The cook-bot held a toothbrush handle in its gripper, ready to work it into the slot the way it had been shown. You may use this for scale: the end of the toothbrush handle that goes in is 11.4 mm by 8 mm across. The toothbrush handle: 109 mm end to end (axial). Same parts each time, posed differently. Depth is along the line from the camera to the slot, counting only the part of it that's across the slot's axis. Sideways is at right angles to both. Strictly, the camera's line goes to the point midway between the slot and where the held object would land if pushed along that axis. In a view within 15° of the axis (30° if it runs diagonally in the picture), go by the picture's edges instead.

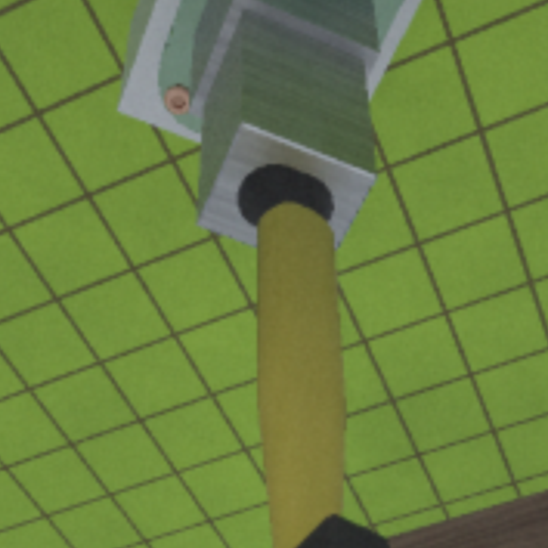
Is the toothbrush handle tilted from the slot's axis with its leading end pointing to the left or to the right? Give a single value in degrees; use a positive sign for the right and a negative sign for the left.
0.0
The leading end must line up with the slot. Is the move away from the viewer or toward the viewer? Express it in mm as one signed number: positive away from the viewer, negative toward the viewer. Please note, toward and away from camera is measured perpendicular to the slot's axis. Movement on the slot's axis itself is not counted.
-0.7
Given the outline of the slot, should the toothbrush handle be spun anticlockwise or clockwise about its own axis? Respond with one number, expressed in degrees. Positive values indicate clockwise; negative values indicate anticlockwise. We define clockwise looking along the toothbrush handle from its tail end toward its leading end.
0.0
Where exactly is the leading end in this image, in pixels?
(295, 219)
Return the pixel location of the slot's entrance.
(285, 202)
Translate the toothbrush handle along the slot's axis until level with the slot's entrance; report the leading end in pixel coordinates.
(294, 206)

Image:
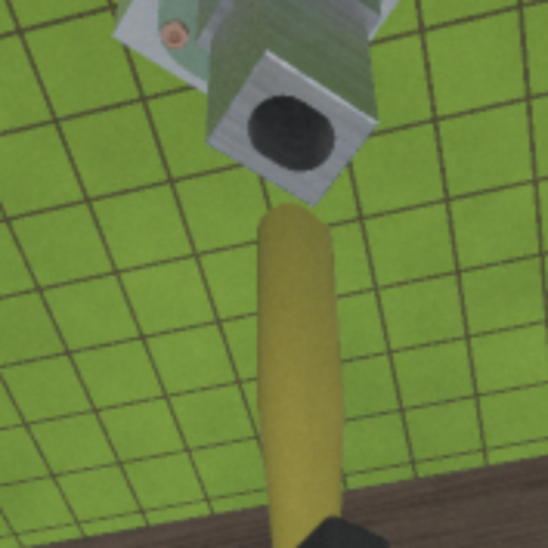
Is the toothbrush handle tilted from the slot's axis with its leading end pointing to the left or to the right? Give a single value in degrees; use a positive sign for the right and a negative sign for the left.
0.0
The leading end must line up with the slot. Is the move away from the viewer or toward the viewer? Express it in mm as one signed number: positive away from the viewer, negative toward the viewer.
0.0
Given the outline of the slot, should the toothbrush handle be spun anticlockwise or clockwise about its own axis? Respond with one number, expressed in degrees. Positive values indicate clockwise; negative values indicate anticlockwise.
0.0
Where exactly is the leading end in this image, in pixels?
(294, 220)
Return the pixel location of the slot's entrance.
(291, 134)
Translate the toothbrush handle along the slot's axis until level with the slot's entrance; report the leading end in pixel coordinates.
(291, 134)

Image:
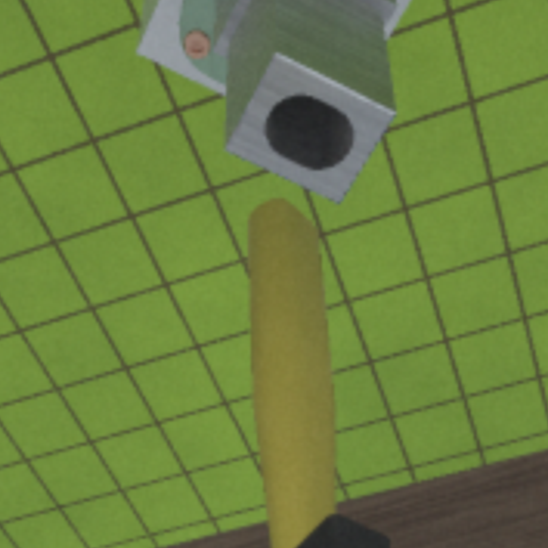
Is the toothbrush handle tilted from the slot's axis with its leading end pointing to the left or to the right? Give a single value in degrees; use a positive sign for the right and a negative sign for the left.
-1.2
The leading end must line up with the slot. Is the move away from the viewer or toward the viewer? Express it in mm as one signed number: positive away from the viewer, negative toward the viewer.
0.3
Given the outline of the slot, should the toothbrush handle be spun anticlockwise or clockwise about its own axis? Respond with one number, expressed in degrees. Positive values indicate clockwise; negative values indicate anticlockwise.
-17.8
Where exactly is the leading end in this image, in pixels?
(282, 216)
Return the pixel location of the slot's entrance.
(309, 133)
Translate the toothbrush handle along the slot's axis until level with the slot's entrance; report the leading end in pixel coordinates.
(280, 132)

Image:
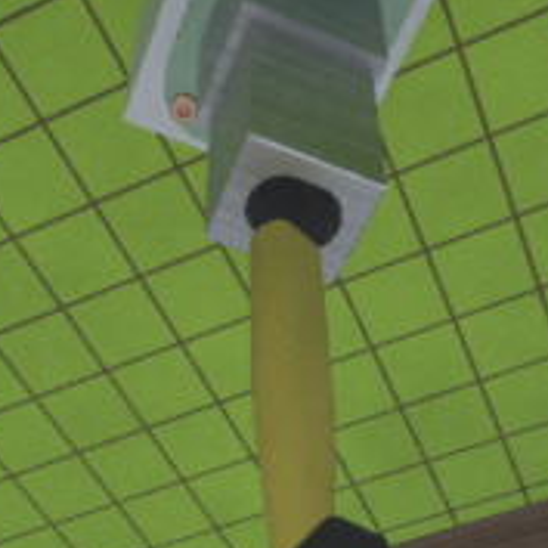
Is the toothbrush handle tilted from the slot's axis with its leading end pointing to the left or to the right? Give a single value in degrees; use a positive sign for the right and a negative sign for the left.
-0.9
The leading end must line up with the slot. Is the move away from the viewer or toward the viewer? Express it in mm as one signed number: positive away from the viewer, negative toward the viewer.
-3.8
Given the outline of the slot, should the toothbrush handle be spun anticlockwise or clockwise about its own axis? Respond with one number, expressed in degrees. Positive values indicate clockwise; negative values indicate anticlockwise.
-18.2
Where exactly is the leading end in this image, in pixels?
(284, 238)
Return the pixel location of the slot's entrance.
(293, 214)
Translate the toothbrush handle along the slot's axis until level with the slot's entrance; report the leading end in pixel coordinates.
(284, 237)

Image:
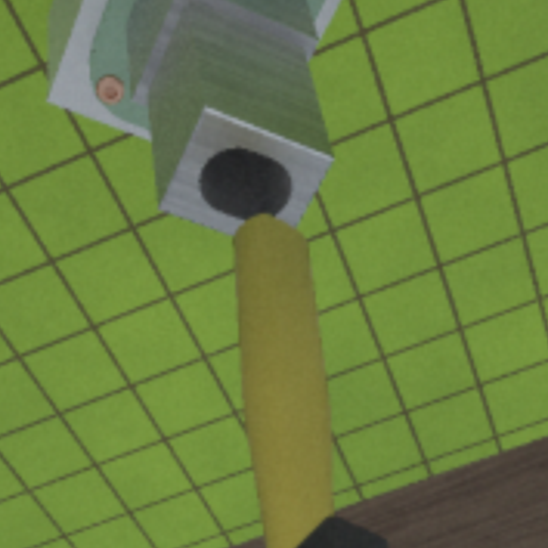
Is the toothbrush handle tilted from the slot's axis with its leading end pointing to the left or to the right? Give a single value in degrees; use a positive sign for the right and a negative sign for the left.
3.2
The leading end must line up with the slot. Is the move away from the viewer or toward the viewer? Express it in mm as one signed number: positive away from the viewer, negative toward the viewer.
-1.8
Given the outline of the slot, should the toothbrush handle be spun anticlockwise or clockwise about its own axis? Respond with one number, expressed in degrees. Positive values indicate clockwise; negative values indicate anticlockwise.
-0.2
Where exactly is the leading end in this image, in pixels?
(269, 231)
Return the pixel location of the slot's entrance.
(245, 185)
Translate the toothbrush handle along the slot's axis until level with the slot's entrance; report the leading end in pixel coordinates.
(261, 193)

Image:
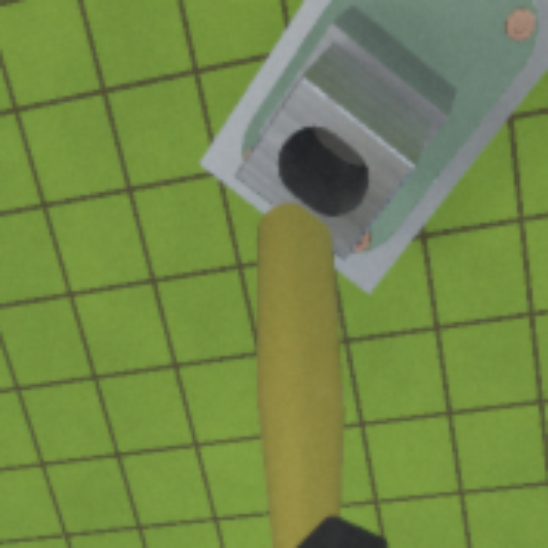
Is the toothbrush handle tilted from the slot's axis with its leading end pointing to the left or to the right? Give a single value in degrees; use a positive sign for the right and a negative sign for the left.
-18.0
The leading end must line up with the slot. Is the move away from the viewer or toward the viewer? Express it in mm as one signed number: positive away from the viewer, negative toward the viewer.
-5.2
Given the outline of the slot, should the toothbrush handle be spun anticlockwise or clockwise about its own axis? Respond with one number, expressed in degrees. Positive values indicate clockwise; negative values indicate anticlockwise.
0.0
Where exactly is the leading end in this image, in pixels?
(294, 220)
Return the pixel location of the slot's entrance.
(323, 172)
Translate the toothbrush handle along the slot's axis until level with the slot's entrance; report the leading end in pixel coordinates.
(305, 201)

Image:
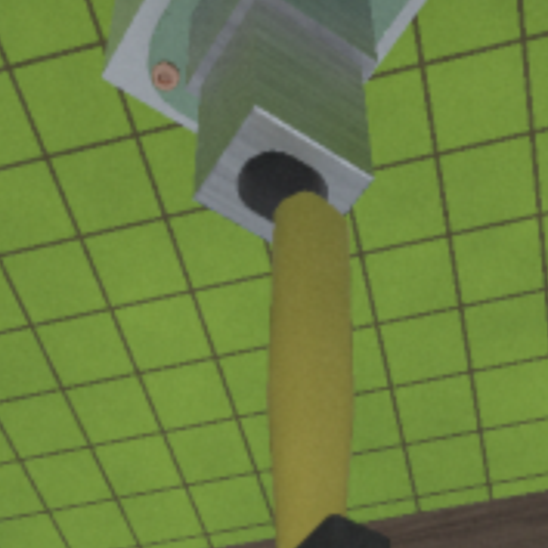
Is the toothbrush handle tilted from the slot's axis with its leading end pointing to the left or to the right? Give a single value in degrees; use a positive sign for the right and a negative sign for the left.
1.7
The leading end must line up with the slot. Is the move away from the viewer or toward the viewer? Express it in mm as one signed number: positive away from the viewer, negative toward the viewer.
2.9
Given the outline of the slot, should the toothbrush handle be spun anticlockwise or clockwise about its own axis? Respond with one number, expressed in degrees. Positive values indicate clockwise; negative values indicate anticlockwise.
-0.4
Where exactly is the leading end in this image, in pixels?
(311, 209)
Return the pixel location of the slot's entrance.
(282, 190)
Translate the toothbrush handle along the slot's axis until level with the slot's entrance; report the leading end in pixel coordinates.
(310, 171)

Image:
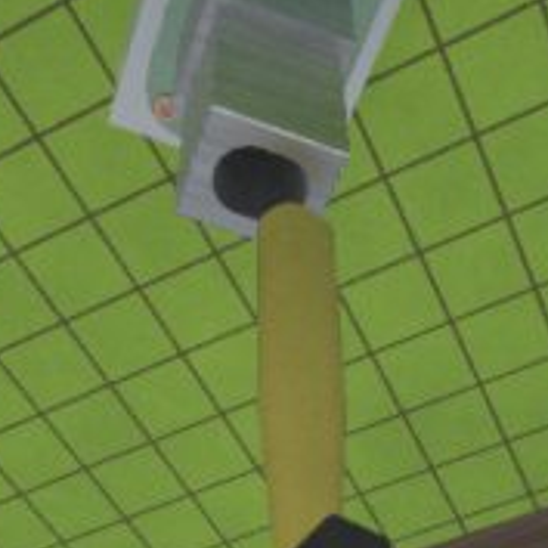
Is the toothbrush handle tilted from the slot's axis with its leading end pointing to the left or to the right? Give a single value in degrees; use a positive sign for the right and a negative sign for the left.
-0.3
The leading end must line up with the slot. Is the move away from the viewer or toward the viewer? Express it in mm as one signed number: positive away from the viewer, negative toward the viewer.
-2.1
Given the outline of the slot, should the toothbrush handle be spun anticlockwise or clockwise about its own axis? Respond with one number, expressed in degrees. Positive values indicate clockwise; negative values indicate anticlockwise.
-0.7
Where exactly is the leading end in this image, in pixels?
(295, 219)
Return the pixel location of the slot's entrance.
(260, 185)
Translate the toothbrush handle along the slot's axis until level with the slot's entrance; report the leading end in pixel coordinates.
(294, 197)
